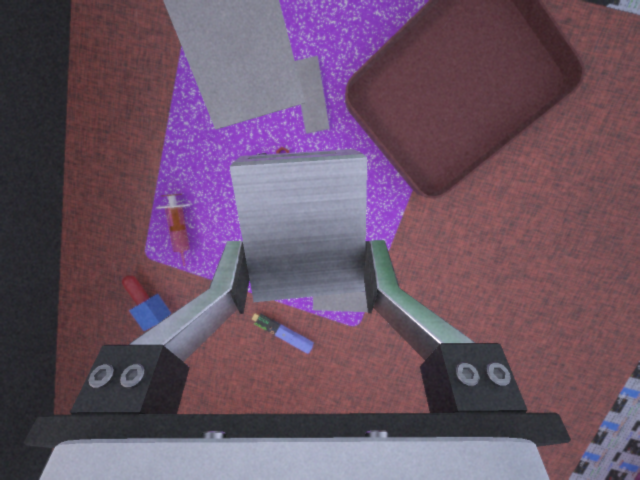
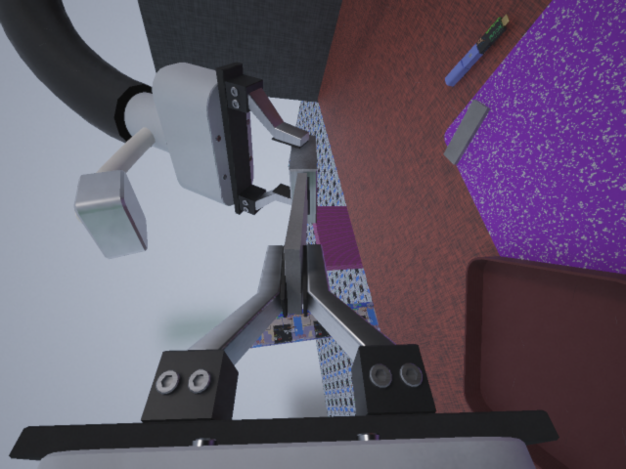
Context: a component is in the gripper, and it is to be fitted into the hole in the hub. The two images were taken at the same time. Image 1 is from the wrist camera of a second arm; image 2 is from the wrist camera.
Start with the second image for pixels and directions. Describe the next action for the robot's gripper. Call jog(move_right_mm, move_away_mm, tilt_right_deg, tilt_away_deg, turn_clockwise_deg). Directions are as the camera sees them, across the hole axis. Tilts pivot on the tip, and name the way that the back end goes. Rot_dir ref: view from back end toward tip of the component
jog(1.6, 9.1, 2, 12, 0)

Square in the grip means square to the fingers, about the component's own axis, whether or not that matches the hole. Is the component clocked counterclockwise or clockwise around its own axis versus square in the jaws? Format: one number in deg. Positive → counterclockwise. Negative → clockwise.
0

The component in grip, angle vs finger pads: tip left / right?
right

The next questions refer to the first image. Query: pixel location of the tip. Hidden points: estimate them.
(261, 116)

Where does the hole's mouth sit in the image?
(292, 155)

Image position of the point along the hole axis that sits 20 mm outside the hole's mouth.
(286, 91)

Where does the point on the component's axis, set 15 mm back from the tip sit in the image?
(244, 64)

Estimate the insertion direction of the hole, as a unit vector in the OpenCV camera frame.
[0.05, 0.91, 0.41]

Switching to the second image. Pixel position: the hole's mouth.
(305, 196)

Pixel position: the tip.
(302, 196)

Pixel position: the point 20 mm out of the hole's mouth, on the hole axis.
(305, 214)

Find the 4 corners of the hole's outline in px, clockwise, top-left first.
(300, 176), (309, 176), (310, 214), (301, 214)

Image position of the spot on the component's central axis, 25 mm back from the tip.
(301, 213)

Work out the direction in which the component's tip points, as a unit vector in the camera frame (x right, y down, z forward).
[0.01, -0.50, 0.87]

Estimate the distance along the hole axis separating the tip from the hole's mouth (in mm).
13.1

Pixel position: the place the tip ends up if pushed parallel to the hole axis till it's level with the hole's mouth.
(303, 185)

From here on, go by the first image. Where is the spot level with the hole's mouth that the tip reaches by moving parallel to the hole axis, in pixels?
(266, 157)
